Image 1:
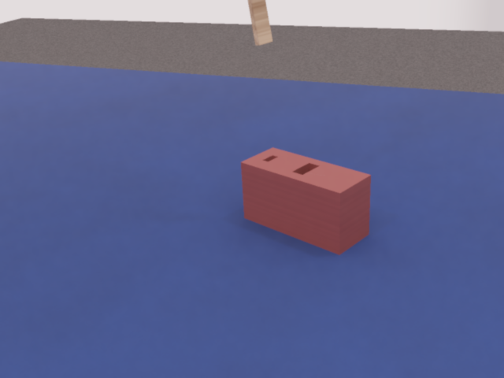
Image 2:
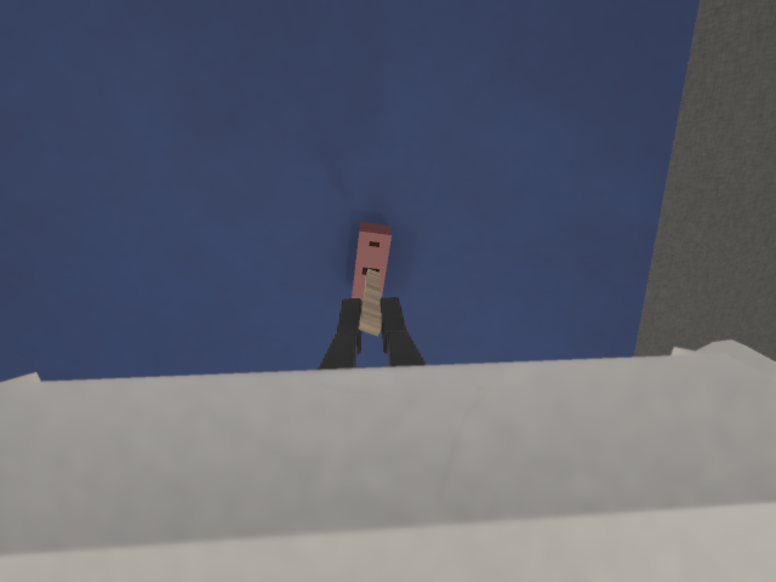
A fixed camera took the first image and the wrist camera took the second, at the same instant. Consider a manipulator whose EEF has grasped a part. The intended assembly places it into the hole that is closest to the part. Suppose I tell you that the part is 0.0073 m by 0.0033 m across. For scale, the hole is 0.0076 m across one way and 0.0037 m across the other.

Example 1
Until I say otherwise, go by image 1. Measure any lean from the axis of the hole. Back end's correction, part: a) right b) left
a
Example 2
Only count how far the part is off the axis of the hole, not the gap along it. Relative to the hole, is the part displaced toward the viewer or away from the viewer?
Toward the viewer
